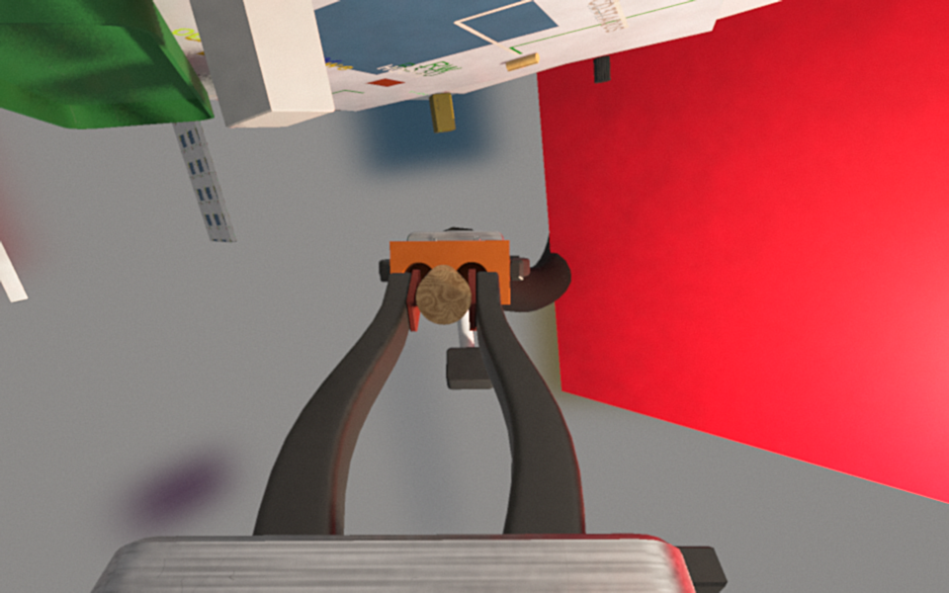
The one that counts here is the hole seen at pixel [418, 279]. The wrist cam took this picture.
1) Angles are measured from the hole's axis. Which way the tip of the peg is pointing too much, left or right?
It points too much to the left.
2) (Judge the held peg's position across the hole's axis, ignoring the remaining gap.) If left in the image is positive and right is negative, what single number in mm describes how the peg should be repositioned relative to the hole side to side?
+14.2 mm
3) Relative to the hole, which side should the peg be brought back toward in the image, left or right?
Left
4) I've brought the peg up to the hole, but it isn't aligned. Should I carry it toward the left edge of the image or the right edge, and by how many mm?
The left edge, 14.2 mm
